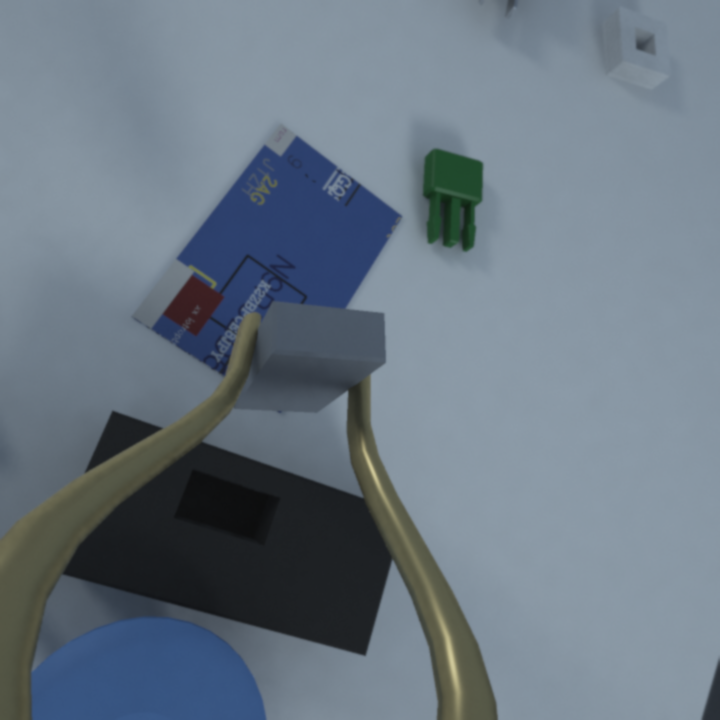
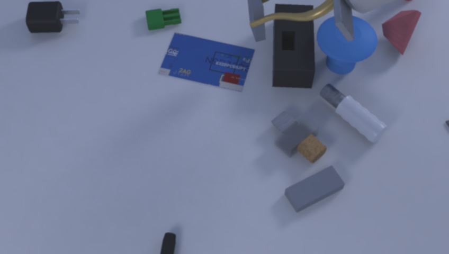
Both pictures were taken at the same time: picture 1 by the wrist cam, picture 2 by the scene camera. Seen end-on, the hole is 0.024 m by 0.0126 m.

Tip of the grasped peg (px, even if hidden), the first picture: x=276, y=392
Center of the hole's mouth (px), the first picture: x=228, y=507
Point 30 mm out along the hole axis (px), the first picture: x=249, y=516
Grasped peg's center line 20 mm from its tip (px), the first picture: x=294, y=372
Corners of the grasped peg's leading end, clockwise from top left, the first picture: x=237, y=374, x=313, y=379, x=313, y=410, x=236, y=406
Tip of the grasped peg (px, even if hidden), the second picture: x=257, y=32
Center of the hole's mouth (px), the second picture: x=288, y=40
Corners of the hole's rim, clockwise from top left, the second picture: x=282, y=30, x=294, y=31, x=295, y=50, x=281, y=50
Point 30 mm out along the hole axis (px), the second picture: x=291, y=19
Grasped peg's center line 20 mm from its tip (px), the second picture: x=256, y=19
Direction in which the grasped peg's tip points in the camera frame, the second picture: [0.10, 0.48, 0.87]
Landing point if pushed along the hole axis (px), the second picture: x=257, y=39
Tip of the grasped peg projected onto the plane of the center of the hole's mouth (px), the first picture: x=268, y=396

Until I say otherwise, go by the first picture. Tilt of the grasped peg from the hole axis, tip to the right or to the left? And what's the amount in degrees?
1.2° right

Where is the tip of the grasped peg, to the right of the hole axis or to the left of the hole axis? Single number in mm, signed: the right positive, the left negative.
9.3

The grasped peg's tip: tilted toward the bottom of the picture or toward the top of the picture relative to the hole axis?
Down

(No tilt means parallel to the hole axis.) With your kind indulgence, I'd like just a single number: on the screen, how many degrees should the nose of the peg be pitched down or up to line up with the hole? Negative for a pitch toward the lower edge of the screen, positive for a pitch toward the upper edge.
+6.0°

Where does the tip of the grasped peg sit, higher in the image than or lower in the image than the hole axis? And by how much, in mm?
28.7 mm higher

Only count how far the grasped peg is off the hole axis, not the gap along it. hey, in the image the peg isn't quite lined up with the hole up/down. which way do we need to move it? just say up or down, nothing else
down

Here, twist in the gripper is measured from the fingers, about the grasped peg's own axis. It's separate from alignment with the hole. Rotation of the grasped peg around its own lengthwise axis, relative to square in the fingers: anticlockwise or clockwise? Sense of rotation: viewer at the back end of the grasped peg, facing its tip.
Anticlockwise

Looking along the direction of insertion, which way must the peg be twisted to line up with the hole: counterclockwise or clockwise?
clockwise

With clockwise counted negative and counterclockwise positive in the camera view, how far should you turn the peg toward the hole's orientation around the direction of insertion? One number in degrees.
-17.5°
